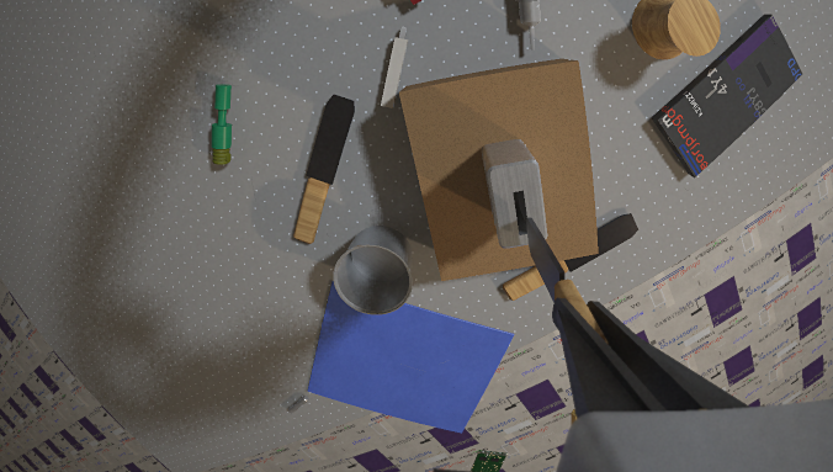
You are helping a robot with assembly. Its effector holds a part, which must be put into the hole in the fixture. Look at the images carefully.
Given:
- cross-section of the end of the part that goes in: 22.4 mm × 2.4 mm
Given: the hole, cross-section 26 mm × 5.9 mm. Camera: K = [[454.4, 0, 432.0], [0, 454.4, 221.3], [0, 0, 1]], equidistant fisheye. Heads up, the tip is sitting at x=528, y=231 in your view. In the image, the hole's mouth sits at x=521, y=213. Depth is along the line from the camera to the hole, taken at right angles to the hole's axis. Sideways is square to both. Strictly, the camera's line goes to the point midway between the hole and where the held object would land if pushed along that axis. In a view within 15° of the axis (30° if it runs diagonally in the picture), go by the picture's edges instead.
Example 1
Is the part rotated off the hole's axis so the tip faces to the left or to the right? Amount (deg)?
4° left
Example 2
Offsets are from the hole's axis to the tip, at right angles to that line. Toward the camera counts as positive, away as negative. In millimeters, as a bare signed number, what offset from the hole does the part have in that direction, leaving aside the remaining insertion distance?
-8.9
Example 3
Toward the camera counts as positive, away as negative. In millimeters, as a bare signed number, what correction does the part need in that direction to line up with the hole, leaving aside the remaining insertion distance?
8.9
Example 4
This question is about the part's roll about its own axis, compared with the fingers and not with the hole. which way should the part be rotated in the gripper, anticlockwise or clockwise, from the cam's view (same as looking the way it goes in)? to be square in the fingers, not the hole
clockwise
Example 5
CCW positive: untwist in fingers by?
-17°
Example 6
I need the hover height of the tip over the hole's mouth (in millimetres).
5.9
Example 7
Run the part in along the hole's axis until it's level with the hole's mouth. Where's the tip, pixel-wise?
x=526, y=227
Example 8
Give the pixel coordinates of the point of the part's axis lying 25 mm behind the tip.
x=538, y=250
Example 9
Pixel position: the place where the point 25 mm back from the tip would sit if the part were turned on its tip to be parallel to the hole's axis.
x=535, y=251
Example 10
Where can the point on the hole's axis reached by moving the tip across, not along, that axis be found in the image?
x=522, y=217
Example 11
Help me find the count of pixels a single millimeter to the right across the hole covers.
1.8
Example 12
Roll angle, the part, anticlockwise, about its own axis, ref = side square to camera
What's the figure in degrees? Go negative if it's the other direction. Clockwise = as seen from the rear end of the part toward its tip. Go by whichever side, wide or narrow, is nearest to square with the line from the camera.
-21
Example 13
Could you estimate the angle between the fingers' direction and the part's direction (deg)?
14
